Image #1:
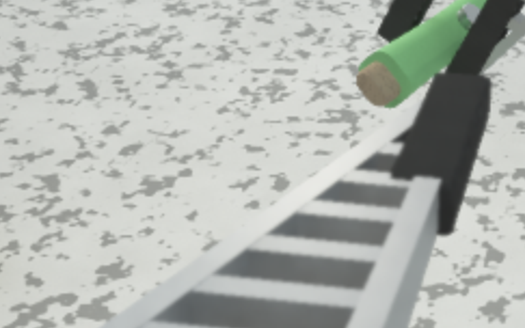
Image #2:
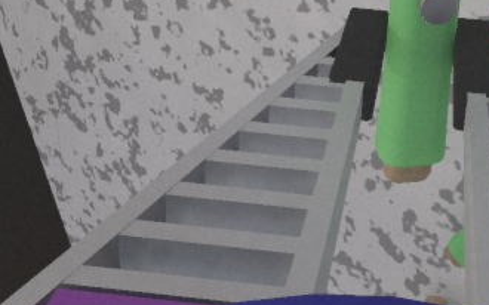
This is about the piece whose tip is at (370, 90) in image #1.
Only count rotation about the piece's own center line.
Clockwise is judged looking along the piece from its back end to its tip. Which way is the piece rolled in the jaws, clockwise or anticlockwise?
anticlockwise
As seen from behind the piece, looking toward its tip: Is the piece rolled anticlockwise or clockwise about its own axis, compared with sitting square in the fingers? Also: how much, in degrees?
anticlockwise, 18 degrees
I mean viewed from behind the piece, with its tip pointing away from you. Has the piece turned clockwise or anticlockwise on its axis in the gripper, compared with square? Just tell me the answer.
anticlockwise
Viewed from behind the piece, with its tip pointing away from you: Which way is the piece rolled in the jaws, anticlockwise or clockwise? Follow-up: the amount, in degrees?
anticlockwise, 18 degrees
